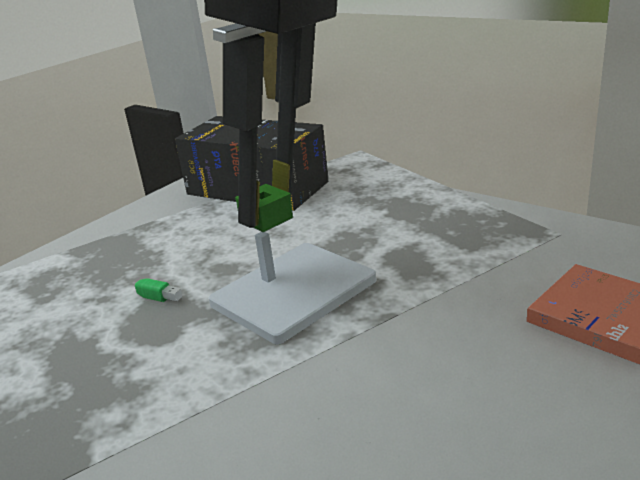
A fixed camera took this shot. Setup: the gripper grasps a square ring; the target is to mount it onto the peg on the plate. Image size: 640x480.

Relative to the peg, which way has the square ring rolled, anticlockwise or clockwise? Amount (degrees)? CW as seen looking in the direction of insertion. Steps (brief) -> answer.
Across its bottom, its midline runs from (250, 227) to (281, 212)
Matched to the peg, that would run from (251, 227) to (281, 212)
So it's rolled about 2° clockwise
Answer: clockwise, 2°

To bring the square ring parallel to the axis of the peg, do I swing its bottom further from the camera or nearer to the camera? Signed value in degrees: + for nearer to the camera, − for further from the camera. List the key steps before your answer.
Bottom at (266, 219)
10 mm back along its center line: (264, 206)
If it were straight, that would be at (264, 206)
The difference has a component of 0.0 px further from the camera
At about 0.62 px/mm, that's 0.0 / 0.62 = 0.0 mm
Its tail end leans asin(0.0 / 10) = 0° that way
Answer: 0

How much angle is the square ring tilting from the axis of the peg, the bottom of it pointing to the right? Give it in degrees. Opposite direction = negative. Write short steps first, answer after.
Bottom at (266, 219)
10 mm back along its center line: (264, 206)
If it were straight, that would be at (264, 206)
The difference has a component of 0.0 px to the right
At about 1.47 px/mm, that's 0.0 / 1.47 = 0.0 mm
Its tail end leans asin(0.0 / 10) = 0° that way
Answer: 0

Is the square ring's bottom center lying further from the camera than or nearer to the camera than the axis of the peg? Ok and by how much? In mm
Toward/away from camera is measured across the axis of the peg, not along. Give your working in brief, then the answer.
Bottom at (266, 219), peg at (261, 234)
Gap along the axis ≈ 14.1 mm
Pushed straight on, it lands at (269, 237)
Its miss has a component of 4.5 px nearer to the camera
Scale that way ≈ 0.65 px/mm
Offset = 4.5 / 0.65 = 6.9 mm
Answer: nearer, 6.9 mm

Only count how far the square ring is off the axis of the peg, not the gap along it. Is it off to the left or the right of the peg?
right

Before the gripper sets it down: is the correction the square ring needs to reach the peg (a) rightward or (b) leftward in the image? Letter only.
b

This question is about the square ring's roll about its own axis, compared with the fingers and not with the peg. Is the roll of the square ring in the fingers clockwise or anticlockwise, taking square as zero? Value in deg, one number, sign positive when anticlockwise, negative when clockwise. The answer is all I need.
-15
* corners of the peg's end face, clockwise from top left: (254, 235), (262, 230), (269, 233), (261, 237)
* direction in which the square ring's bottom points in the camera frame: [0.10, 0.87, 0.49]
